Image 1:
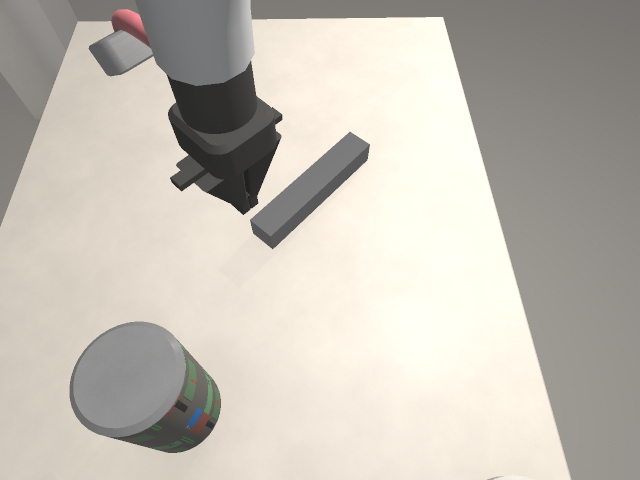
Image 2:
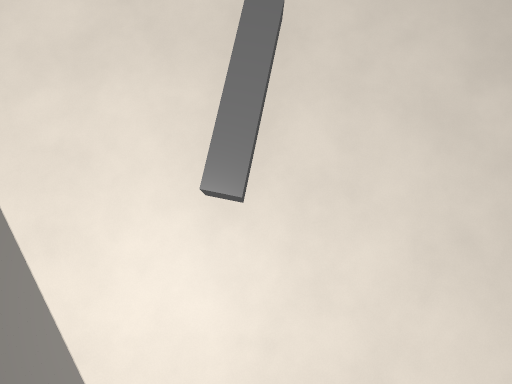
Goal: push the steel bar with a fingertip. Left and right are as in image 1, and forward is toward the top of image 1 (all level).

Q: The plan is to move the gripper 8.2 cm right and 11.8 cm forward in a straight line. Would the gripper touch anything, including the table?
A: No.
